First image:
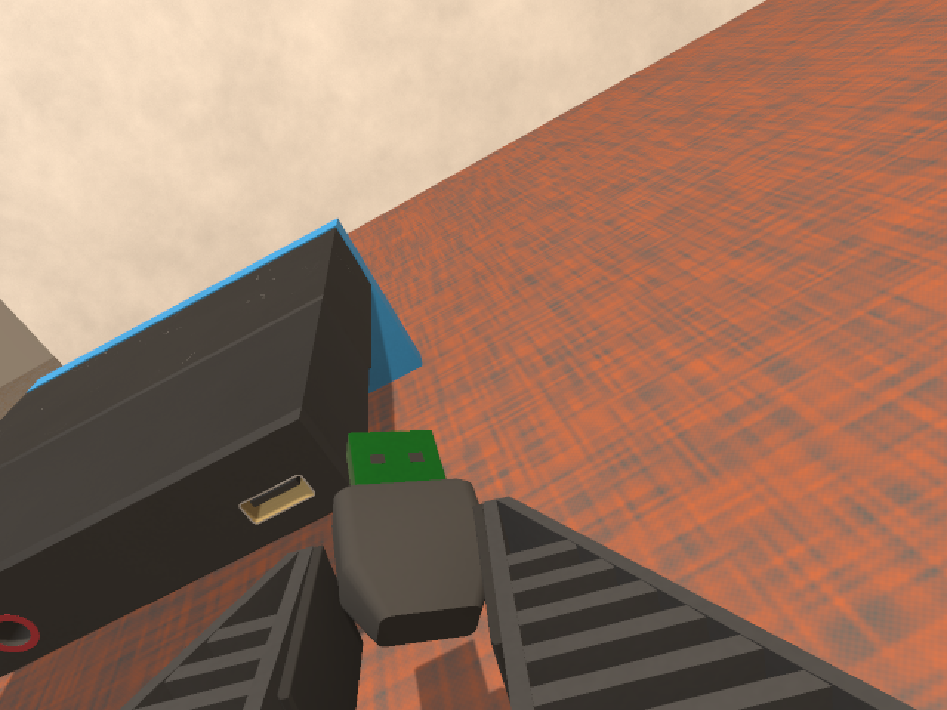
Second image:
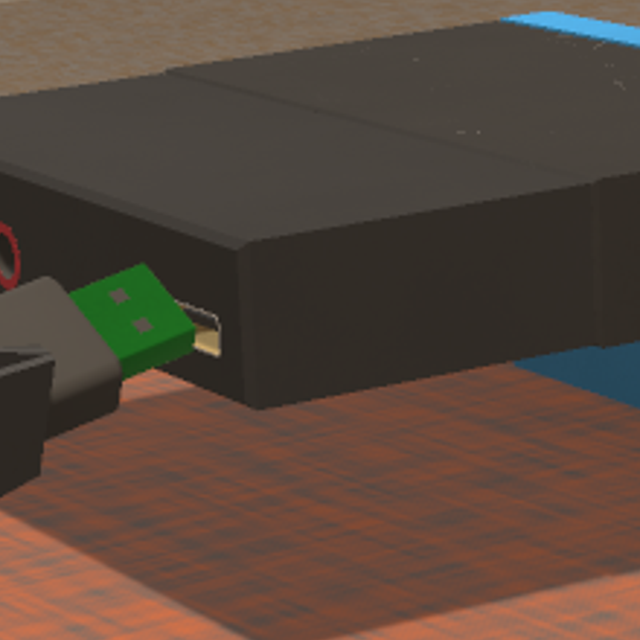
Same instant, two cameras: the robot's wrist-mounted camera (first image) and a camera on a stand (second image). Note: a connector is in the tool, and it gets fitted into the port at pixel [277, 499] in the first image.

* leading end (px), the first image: [389, 442]
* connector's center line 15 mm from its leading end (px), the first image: [406, 522]
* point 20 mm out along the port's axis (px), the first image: [260, 583]
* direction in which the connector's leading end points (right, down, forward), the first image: [-0.25, -0.56, 0.79]
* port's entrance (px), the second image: [195, 328]
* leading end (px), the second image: [169, 306]
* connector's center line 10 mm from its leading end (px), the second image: [98, 335]
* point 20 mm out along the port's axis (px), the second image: [57, 353]
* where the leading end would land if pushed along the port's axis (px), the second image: [301, 283]
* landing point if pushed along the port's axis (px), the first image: [386, 382]

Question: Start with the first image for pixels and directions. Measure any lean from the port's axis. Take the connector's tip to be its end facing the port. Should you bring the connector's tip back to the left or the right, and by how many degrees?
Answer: The right, 8.0°

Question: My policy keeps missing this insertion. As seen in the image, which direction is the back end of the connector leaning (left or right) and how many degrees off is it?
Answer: Right, 8.0 degrees

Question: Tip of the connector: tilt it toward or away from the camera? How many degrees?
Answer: Away, 7.9°

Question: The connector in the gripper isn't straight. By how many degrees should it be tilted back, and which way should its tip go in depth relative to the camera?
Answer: 7.9°, tip away from the camera

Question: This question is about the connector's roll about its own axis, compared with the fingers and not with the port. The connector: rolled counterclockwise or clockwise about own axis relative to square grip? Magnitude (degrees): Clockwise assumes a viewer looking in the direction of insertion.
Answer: 22.6° clockwise

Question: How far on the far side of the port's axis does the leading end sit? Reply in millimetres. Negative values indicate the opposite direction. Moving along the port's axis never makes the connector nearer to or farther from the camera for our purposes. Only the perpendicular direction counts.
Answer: -25.8

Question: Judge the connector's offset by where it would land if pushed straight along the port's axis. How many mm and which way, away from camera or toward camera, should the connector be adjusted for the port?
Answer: 25.8 mm away from the camera.

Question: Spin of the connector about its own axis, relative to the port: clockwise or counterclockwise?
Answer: clockwise

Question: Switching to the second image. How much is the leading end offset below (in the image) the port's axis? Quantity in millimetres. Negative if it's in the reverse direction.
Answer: -3.2

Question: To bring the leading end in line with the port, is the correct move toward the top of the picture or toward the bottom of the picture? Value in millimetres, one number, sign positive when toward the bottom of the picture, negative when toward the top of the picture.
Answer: +3.2
